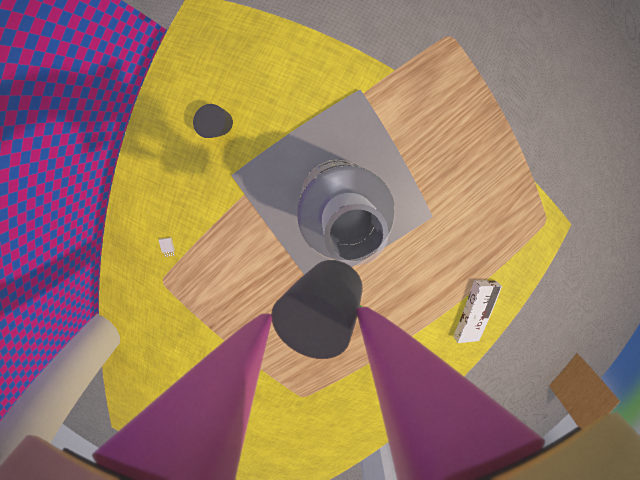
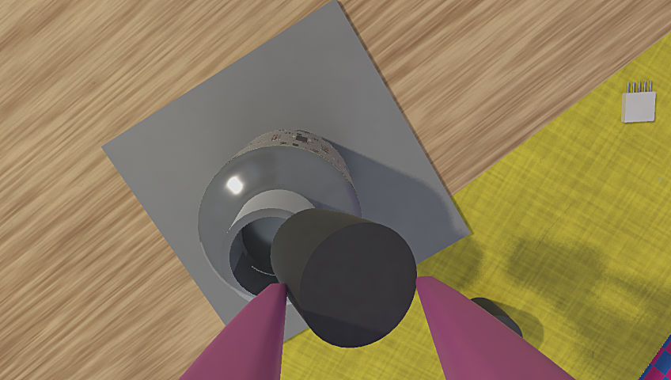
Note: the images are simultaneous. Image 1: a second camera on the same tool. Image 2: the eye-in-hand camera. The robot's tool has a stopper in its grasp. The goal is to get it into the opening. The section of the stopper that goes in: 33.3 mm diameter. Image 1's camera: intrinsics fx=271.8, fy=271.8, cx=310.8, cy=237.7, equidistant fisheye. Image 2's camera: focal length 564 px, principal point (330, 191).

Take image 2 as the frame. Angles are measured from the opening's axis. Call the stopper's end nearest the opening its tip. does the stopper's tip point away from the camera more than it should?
yes

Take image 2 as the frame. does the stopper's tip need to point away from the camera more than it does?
no

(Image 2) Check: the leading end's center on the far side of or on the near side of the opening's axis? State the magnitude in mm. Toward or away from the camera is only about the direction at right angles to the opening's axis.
Near side, 16.4 mm

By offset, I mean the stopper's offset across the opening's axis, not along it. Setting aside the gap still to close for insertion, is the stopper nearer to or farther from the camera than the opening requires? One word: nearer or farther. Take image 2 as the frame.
nearer

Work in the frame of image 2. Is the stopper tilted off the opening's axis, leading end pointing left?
Yes

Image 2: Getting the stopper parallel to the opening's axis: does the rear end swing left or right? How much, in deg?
Left, 21°

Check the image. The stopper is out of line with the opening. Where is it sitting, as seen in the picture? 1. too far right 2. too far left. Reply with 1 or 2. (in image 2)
1

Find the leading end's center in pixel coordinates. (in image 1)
(335, 285)

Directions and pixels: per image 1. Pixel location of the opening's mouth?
(356, 236)

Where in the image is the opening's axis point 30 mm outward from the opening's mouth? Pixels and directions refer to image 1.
(365, 255)

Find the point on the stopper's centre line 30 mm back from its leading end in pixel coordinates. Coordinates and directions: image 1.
(314, 319)

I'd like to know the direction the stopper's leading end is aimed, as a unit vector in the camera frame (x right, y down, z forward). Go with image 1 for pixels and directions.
[0.36, -0.35, 0.86]

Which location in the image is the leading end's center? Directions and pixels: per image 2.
(313, 251)

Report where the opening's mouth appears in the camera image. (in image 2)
(272, 258)

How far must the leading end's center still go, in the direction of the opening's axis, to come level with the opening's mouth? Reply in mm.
35.5 mm

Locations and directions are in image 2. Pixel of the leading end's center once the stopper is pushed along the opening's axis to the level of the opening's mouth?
(313, 224)

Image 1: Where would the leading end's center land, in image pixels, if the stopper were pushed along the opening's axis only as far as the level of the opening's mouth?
(330, 257)

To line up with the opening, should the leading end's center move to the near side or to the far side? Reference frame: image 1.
Near side

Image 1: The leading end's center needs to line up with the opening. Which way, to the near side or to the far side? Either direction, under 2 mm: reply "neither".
Near side
